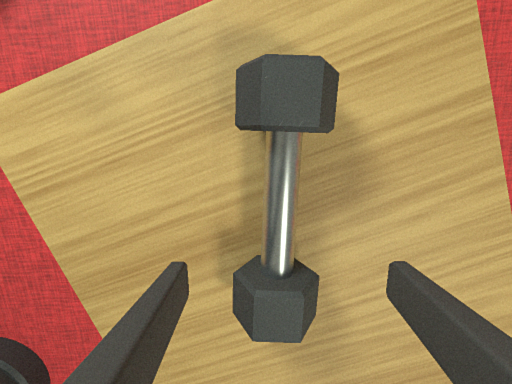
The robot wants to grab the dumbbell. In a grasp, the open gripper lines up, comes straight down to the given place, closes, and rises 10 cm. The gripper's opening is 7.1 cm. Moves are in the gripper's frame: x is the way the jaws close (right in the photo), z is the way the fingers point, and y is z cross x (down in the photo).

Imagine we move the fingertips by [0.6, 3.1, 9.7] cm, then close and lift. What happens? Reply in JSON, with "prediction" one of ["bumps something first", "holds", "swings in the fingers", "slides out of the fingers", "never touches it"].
{"prediction": "swings in the fingers"}

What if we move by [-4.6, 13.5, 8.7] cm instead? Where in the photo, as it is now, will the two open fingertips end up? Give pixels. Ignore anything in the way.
[170, 369] and [258, 369]
